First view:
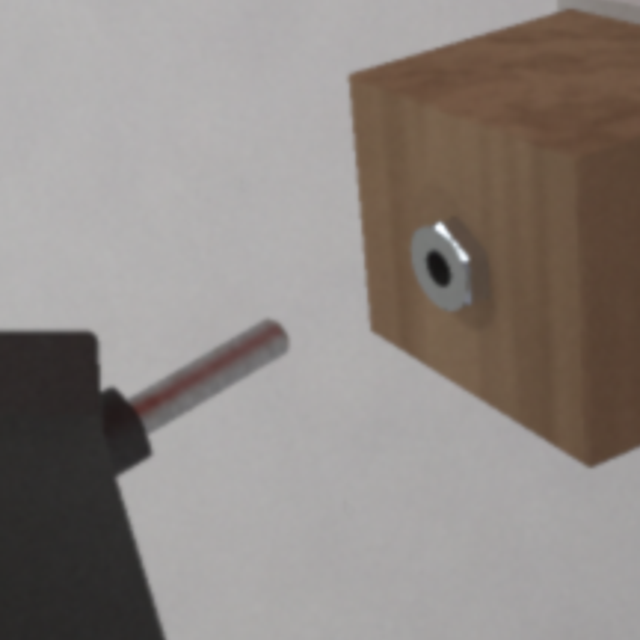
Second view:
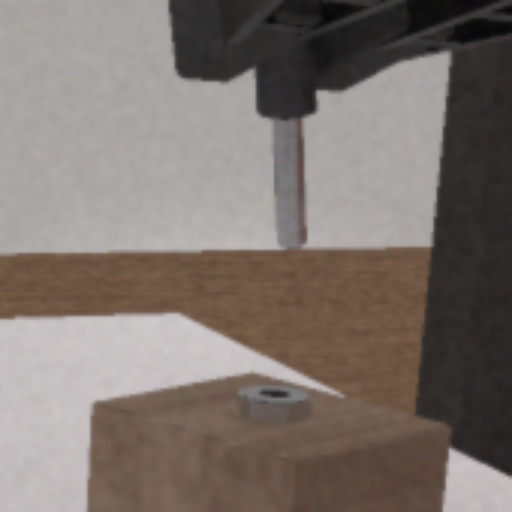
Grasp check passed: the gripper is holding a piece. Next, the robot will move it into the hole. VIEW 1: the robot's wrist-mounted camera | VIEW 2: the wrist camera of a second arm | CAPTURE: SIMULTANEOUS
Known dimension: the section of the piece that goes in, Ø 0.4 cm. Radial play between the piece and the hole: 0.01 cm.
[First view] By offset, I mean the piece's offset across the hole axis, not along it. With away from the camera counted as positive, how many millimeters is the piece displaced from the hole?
-0.8 mm
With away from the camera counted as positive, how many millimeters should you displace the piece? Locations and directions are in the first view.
0.8 mm
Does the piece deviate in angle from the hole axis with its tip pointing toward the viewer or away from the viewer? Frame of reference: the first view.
Toward
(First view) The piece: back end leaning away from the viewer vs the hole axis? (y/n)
Yes
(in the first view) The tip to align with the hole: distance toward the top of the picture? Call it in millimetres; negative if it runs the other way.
+0.8
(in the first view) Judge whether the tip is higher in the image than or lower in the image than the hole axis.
Lower
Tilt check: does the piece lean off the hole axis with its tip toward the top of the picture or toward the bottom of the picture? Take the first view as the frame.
Up
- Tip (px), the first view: (281, 333)
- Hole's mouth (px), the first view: (438, 268)
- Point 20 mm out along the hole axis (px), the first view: (276, 326)
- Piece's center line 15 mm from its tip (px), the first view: (156, 406)
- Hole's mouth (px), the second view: (275, 393)
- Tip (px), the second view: (292, 246)
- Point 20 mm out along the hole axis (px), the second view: (286, 246)
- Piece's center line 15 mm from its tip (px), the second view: (287, 134)
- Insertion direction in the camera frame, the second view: [-0.07, 0.93, 0.36]
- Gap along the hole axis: 20.2 mm
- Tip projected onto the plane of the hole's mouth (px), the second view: (280, 395)
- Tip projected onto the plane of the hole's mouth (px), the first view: (445, 273)
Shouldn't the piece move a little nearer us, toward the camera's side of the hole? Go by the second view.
No
